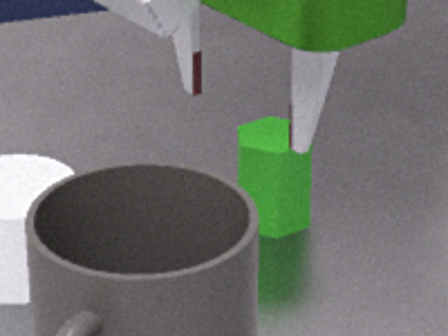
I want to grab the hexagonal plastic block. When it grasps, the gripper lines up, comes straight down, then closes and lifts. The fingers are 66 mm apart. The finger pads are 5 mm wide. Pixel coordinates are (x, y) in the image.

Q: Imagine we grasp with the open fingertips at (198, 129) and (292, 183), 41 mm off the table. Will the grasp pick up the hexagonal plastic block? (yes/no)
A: no
